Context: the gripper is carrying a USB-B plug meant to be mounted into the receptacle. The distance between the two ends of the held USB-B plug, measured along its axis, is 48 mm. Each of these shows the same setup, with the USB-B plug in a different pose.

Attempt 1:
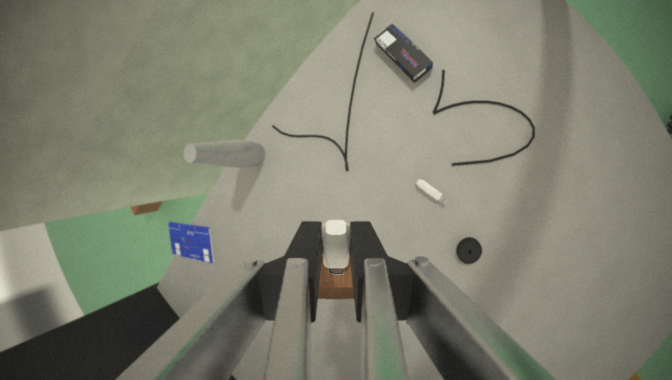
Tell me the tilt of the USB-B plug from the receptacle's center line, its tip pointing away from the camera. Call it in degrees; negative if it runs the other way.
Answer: 0

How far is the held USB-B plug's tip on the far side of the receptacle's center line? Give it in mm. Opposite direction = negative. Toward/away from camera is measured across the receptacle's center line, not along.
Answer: 0.0

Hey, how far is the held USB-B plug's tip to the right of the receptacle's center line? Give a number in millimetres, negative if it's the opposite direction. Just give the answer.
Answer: 0.0
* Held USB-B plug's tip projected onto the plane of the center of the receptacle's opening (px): x=335, y=267
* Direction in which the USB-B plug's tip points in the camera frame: [0.00, 0.60, 0.80]

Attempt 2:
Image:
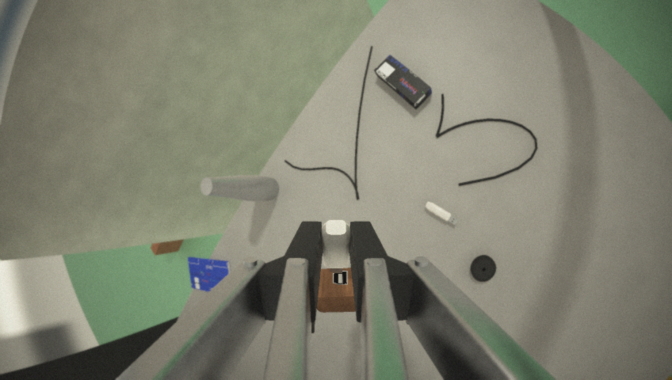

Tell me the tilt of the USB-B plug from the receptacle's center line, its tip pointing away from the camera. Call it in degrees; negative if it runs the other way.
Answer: 9

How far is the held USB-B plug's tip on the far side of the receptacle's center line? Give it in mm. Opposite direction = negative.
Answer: 2.0

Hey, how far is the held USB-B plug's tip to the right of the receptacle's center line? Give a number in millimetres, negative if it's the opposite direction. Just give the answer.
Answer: -1.3
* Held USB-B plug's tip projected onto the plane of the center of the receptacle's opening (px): x=337, y=275
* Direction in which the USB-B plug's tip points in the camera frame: [0.00, 0.60, 0.80]

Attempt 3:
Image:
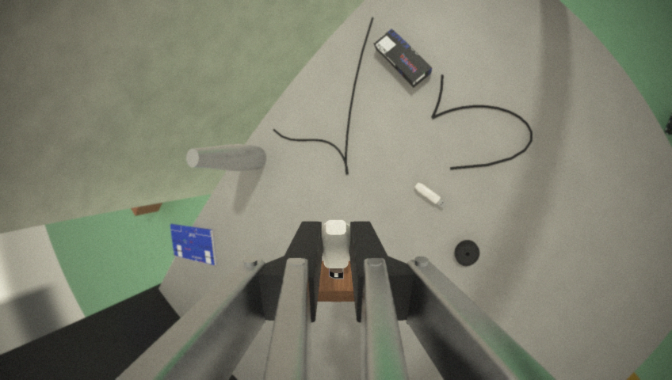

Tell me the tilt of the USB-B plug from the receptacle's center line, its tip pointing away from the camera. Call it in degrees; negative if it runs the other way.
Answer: 0

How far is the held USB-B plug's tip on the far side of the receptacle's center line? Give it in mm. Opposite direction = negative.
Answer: 0.1

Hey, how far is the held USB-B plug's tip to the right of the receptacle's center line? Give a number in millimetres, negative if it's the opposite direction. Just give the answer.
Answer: -0.1
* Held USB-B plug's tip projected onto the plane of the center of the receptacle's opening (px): x=336, y=271
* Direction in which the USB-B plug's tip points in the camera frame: [0.00, 0.60, 0.80]

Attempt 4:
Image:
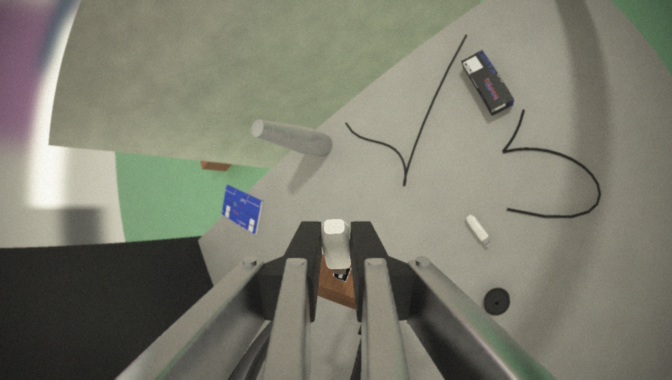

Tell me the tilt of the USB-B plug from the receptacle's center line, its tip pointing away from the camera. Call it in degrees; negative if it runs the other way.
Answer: -1

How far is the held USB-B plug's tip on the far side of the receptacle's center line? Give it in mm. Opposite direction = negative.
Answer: 1.0

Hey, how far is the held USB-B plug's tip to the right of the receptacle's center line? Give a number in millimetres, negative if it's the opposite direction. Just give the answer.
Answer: -1.1
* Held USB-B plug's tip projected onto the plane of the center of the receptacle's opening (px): x=339, y=271
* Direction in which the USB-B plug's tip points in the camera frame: [0.06, 0.62, 0.78]

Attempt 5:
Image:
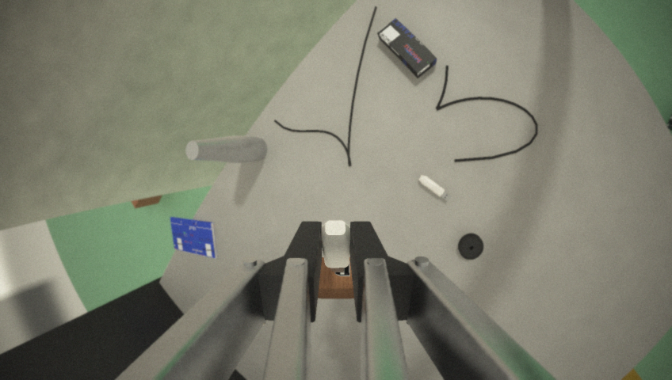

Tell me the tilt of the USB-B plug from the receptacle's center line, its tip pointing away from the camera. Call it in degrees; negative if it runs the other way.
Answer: -1

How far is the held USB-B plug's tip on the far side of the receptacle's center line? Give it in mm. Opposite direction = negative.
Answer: 0.7

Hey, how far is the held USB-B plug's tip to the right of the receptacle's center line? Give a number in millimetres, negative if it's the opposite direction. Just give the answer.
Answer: -3.0
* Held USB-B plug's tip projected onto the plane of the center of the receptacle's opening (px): x=337, y=267
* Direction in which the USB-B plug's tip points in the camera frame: [0.02, 0.59, 0.81]
